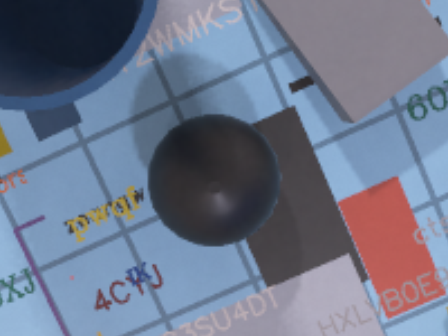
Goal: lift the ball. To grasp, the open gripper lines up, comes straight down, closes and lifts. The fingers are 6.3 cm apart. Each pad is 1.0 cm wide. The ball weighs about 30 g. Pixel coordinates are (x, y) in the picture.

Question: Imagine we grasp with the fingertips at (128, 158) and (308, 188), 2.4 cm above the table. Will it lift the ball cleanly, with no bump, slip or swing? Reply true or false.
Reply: true
